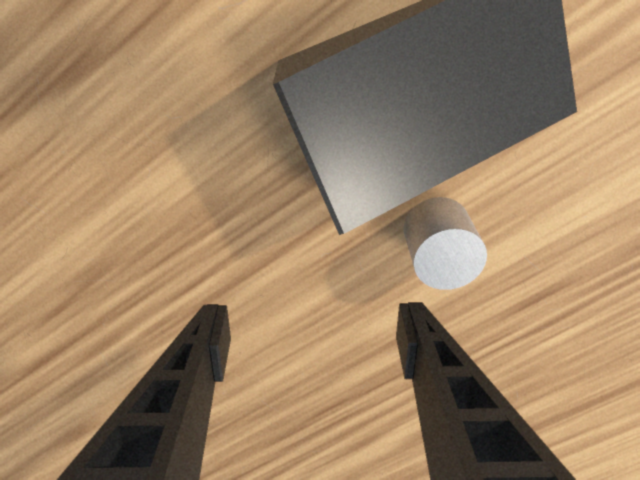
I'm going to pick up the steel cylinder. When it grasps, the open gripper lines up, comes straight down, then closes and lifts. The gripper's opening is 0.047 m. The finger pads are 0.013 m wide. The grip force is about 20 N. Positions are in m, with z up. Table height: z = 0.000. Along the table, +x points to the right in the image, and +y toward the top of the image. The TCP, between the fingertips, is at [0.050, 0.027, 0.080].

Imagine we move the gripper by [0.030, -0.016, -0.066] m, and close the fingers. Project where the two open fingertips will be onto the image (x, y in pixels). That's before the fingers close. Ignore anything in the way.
[329, 243] and [445, 242]

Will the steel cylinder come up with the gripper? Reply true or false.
false
